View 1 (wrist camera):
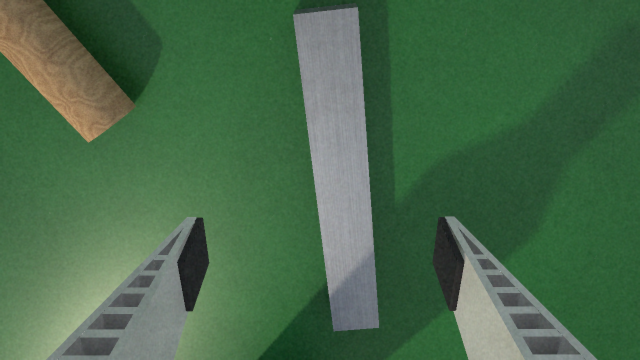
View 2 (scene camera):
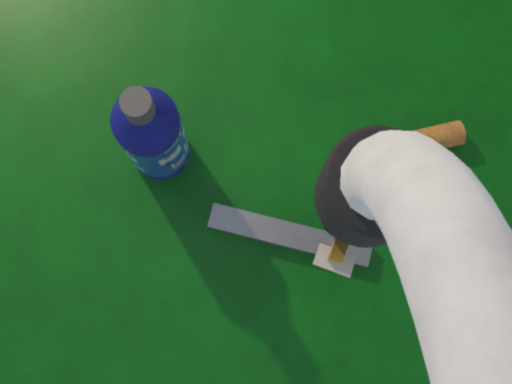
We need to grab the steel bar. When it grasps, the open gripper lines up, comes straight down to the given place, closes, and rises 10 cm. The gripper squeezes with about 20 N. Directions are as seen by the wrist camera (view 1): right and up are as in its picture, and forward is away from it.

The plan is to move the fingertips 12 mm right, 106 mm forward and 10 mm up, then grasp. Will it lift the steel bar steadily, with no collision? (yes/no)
yes
